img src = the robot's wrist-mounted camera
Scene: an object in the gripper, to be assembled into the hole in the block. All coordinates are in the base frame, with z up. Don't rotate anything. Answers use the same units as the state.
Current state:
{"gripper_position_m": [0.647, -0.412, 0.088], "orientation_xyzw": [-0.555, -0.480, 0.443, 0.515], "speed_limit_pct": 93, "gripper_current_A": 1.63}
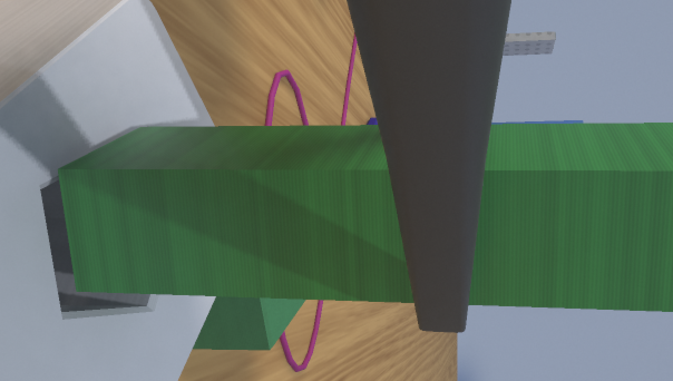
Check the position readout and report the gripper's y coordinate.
-0.412

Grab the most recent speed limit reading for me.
93%

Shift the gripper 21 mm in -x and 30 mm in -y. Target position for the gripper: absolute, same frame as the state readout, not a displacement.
[0.626, -0.442, 0.088]

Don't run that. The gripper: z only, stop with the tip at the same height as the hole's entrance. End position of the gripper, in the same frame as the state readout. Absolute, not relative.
[0.647, -0.412, 0.086]
